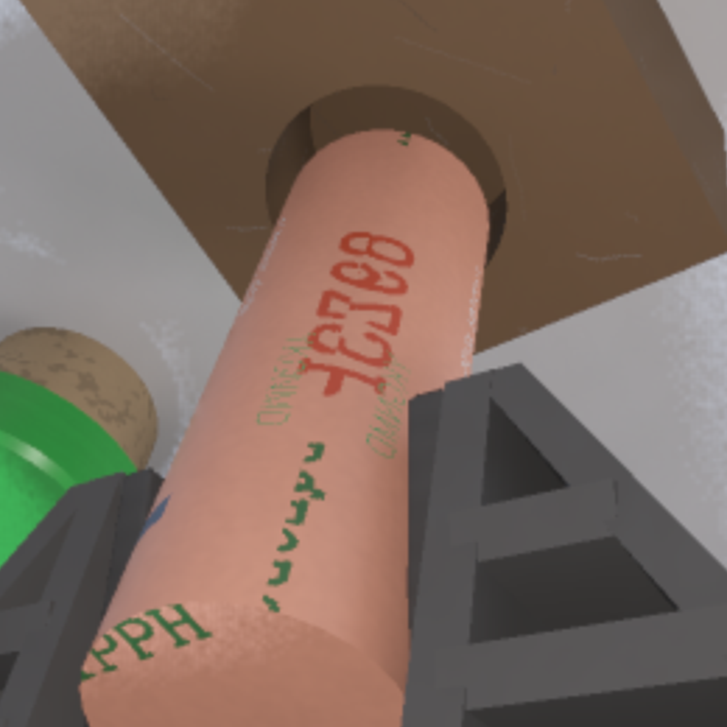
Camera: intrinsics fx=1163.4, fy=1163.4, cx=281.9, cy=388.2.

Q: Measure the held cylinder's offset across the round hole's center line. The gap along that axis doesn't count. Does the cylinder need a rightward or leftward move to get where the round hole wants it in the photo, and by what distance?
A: Leftward, 1.0 mm
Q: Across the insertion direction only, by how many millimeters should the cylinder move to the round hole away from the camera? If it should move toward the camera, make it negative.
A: +1.6 mm
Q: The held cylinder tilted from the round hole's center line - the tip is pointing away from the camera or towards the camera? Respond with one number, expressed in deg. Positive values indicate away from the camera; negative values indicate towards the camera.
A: 1
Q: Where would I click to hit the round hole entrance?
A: [383, 203]
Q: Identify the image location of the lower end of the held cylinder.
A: [386, 225]
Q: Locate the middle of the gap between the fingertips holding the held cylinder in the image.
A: [323, 476]
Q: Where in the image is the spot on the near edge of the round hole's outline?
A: [428, 95]
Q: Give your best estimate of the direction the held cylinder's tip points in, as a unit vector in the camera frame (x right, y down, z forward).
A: [0.20, -0.58, 0.79]
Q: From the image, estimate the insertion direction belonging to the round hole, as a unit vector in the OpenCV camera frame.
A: [0.26, -0.57, 0.78]
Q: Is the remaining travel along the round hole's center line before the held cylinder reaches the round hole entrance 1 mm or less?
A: No
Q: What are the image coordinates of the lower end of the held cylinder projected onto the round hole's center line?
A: [368, 235]
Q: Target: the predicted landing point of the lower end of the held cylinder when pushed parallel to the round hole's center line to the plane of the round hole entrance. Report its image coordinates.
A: [399, 193]
